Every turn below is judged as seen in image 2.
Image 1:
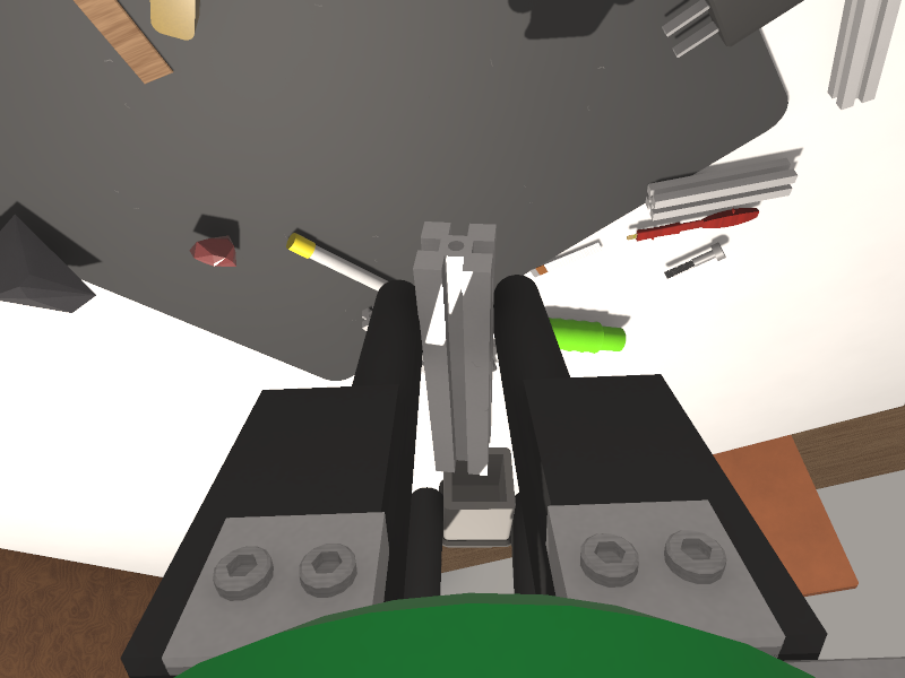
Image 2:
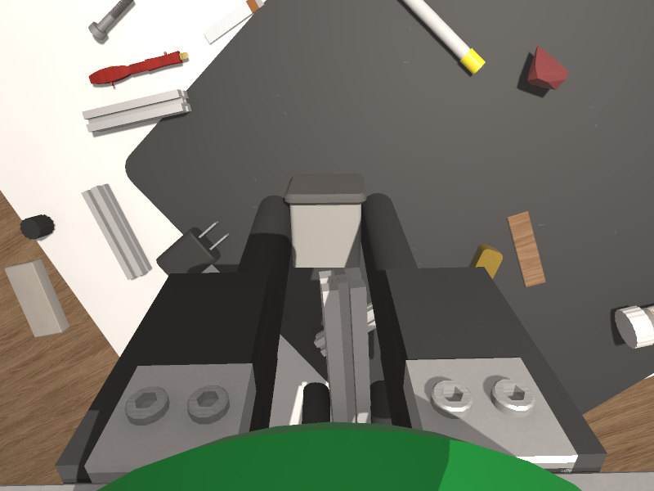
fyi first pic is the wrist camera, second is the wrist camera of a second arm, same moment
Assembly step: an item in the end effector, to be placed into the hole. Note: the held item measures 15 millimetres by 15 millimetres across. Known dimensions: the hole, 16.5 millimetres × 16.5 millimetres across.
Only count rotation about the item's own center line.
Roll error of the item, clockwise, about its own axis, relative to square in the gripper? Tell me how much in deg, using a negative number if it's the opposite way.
-8
